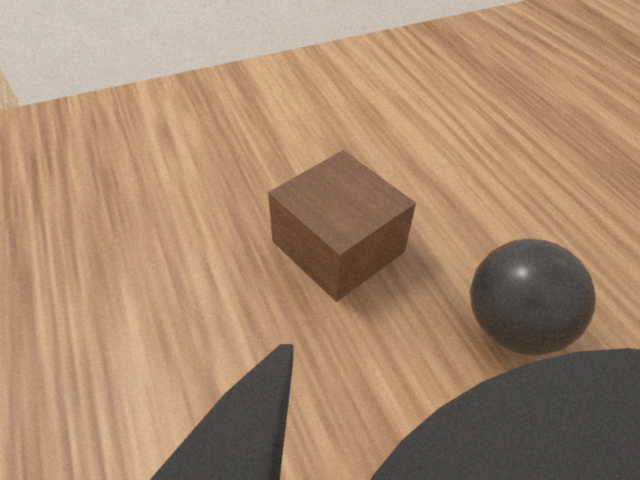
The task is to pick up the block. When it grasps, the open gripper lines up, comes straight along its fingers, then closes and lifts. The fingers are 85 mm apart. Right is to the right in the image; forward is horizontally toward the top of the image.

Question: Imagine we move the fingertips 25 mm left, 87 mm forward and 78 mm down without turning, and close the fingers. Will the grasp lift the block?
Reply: No.

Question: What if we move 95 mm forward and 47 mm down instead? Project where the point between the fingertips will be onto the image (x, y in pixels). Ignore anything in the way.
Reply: (392, 221)

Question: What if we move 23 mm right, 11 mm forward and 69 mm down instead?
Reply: (462, 413)
